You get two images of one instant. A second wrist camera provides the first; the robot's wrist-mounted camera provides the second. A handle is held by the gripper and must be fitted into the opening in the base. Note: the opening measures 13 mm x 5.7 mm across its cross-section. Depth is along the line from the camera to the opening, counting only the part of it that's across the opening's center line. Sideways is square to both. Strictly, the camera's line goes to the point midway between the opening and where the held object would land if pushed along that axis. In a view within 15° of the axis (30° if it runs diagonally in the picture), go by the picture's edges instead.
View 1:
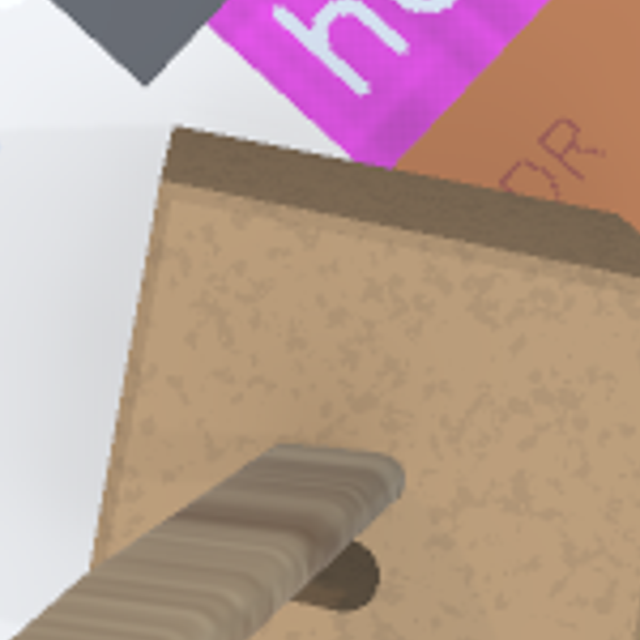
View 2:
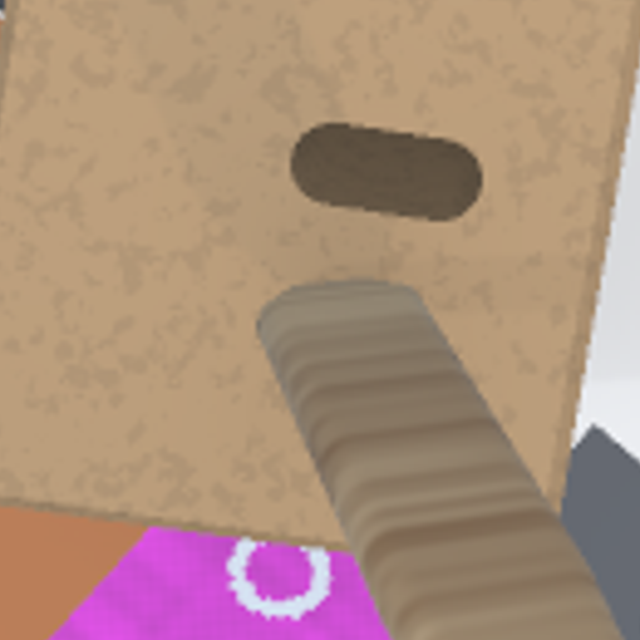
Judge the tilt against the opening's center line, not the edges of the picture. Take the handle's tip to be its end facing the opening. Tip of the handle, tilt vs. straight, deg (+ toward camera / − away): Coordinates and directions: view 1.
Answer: -5°

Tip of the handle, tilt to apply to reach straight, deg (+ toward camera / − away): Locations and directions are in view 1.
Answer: 5°

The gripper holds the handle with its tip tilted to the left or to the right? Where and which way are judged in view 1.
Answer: The tip is tilted to the right.

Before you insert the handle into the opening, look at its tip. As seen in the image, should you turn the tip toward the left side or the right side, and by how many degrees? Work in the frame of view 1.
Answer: The left side, 15 degrees

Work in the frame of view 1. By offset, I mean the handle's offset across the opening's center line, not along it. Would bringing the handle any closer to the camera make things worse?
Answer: Yes

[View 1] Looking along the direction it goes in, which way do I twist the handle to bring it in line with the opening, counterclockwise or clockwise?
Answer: Twist it 10° clockwise.

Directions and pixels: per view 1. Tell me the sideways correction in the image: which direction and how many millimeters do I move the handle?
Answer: Left, 4.9 mm
